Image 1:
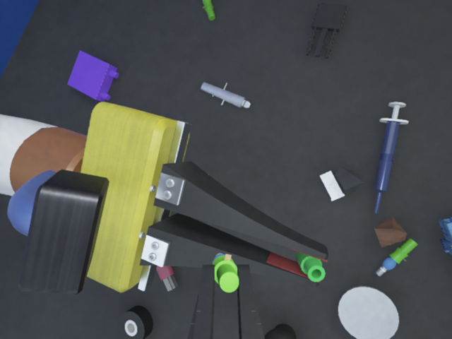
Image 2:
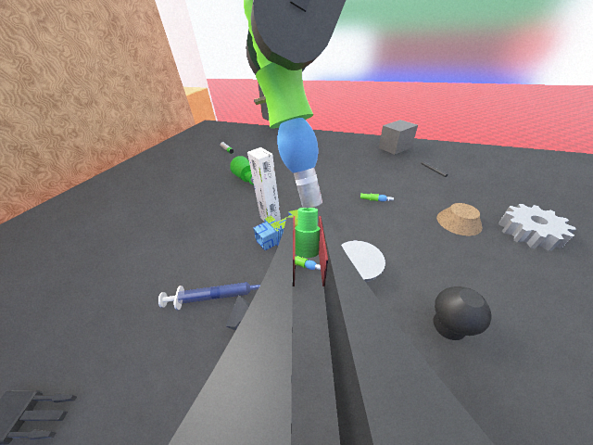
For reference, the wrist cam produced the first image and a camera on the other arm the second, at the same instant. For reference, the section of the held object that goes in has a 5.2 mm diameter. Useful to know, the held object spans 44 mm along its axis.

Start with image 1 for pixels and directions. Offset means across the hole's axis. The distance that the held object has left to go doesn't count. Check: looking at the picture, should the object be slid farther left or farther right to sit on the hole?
Farther right
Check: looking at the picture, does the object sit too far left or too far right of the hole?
Too far left
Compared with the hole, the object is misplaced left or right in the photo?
Left
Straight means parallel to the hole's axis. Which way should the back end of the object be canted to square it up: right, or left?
It should be canted left.
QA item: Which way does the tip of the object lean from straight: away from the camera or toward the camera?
The tip leans 12° away from the camera.
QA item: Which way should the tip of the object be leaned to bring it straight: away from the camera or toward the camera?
The tip should be leaned 12° toward the camera.
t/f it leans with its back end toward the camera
true
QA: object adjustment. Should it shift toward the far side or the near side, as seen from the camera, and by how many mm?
Far side, 34.5 mm
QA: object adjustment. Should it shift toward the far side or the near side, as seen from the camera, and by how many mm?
Far side, 34.5 mm
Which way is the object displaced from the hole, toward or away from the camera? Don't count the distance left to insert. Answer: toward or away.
toward
